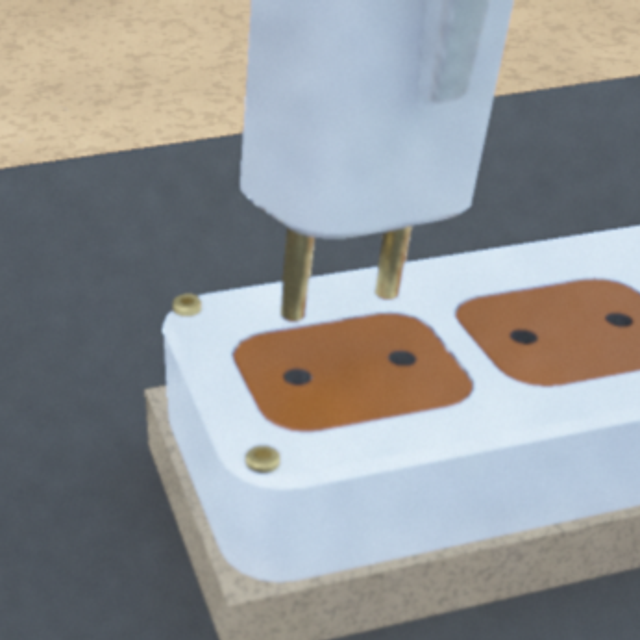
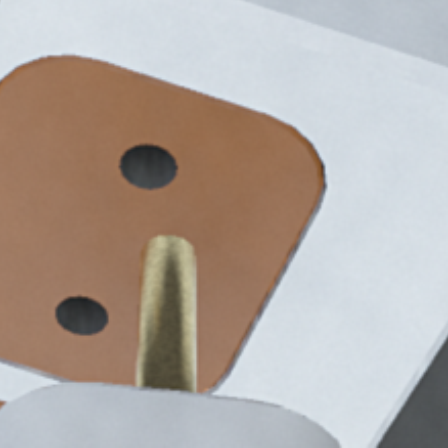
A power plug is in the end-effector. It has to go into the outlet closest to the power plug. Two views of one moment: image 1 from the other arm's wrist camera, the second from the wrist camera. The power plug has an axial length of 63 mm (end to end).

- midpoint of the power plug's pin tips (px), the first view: (340, 306)
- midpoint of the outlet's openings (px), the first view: (350, 367)
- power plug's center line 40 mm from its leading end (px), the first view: (376, 40)
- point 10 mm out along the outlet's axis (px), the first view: (355, 315)
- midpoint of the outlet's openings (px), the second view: (113, 244)
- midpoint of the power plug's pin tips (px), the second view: (157, 327)
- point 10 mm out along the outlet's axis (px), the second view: (103, 325)
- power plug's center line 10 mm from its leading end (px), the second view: (154, 429)
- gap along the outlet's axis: 9 mm
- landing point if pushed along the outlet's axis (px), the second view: (163, 251)
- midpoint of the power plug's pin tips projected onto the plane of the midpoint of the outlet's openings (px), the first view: (335, 354)
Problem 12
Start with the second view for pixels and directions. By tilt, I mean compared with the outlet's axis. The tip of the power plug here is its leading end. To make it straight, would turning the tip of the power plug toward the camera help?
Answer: No
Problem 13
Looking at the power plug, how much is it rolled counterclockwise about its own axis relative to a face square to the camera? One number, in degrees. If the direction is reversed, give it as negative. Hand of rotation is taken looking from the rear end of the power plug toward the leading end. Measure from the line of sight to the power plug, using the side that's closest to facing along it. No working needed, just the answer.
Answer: -4
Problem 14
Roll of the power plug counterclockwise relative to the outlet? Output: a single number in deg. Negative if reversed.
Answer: 13
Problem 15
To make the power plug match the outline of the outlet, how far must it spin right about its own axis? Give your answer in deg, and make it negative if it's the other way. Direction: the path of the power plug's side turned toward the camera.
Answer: 13
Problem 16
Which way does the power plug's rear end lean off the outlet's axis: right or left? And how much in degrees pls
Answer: right, 3°
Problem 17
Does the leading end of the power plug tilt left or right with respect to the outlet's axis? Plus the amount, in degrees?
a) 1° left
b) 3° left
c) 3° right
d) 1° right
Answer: b
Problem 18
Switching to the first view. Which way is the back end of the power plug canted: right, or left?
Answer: It's canted right.
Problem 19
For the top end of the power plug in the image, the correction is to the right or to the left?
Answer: left
